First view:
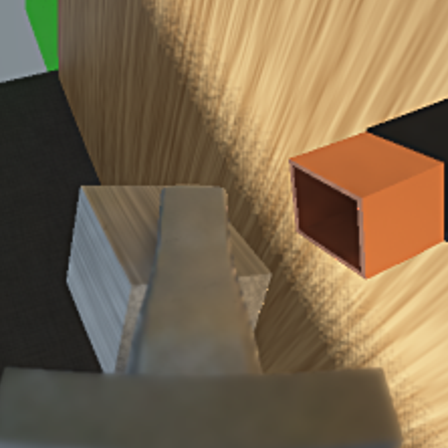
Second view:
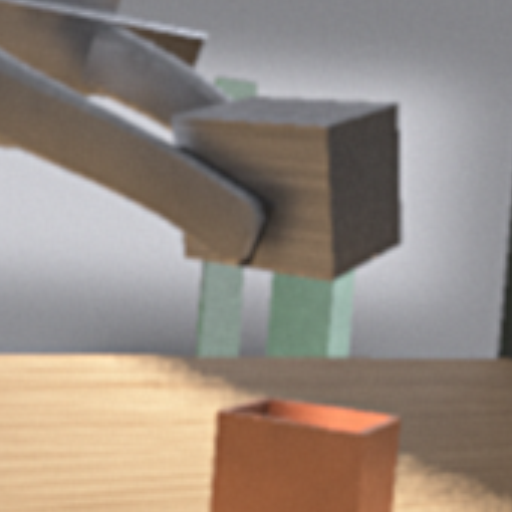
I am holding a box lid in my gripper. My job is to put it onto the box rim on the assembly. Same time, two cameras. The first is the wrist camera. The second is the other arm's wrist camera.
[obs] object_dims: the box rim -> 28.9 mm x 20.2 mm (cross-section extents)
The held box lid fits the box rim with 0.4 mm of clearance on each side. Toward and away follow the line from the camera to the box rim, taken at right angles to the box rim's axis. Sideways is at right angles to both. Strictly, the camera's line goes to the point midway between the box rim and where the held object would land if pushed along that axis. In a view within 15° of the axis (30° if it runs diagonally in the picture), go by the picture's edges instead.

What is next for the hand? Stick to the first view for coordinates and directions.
Tilt the box lid's back end 14° toward the bottom of the picture and 10° further from the camera, pivoting on its leading end. Turn it 10° anticlockwise, as seen from its back end. Move the box lid 3.5 mm toward the top of the picture and 4.9 mm further from the camera. Then guide it straight on.
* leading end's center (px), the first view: [220, 274]
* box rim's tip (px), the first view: [325, 216]
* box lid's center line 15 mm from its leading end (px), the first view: [151, 280]
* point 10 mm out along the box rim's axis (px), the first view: [288, 231]
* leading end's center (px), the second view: [293, 252]
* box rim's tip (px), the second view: [310, 414]
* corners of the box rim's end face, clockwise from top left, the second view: [216, 410], [264, 397], [401, 417], [364, 434]
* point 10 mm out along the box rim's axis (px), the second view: [314, 361]
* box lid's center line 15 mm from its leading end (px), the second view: [289, 173]
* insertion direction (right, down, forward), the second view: [-0.08, 0.99, 0.08]
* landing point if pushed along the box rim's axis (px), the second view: [281, 409]
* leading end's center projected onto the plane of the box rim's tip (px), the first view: [341, 227]
